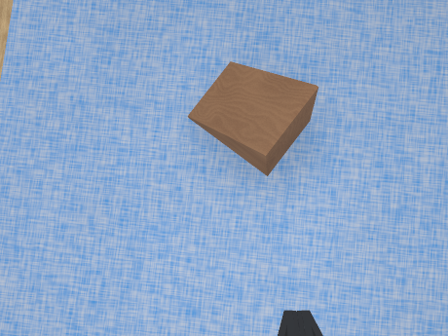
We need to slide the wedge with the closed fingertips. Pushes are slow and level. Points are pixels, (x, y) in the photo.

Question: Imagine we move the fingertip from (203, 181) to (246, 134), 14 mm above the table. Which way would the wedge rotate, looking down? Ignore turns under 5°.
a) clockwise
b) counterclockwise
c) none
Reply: c
